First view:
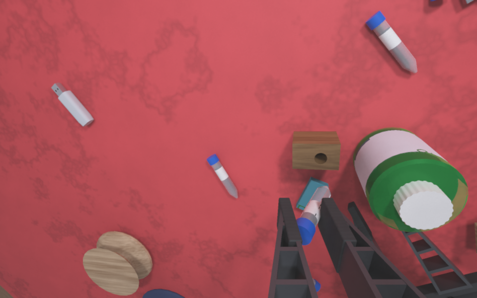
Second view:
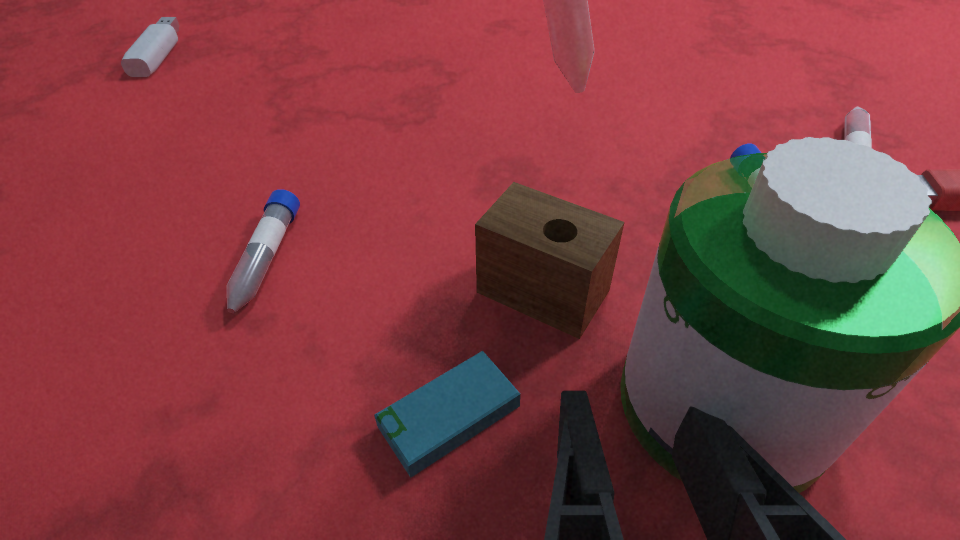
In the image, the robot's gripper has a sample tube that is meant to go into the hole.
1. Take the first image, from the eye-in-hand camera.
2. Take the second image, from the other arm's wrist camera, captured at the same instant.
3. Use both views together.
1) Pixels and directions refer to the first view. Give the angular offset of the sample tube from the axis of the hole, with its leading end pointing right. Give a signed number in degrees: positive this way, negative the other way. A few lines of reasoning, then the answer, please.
Leading end at (326, 187)
50 mm back along its center line: (301, 232)
If it were straight, that would be at (335, 243)
The difference has a component of 31.7 px left
At about 2.17 px/mm, that's 31.7 / 2.17 = 14.6 mm
Its tail end leans asin(14.6 / 50) = 17° that way, so its leading end points right
So: 17
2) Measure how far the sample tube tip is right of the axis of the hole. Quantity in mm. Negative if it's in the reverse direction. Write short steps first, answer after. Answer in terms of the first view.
Leading end at (326, 187), hole at (320, 158)
Gap along the axis ≈ 44.0 mm
Pushed straight in, it lands at (321, 158)
Its miss has a component of 1.1 px right
Scale that way ≈ 1.31 px/mm
Offset = 1.1 / 1.31 = 0.8 mm
So: 0.8
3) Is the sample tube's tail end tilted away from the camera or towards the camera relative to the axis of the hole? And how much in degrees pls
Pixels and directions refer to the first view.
towards, 6°
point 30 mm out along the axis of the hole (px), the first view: (323, 176)
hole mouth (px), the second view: (560, 230)
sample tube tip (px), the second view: (579, 91)
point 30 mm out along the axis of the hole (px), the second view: (570, 141)
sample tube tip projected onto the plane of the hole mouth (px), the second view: (562, 231)
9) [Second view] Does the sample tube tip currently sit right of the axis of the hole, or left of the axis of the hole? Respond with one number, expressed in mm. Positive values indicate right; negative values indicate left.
0.8
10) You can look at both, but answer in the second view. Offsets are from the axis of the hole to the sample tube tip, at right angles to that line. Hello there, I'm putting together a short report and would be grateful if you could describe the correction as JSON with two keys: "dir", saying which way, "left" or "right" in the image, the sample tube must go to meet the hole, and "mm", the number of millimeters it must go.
{"dir": "left", "mm": 0.8}
